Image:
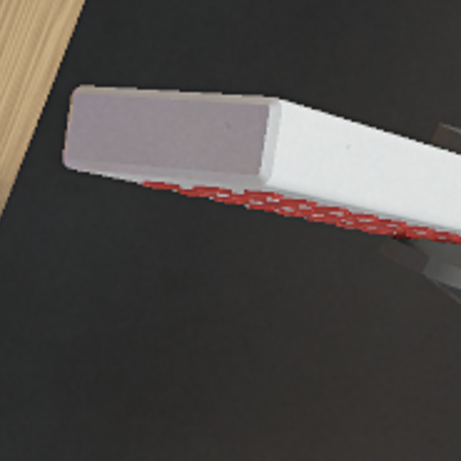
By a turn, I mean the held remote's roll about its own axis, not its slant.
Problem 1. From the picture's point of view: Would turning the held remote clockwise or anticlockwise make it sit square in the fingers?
clockwise

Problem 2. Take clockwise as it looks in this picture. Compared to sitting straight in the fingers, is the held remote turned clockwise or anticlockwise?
anticlockwise
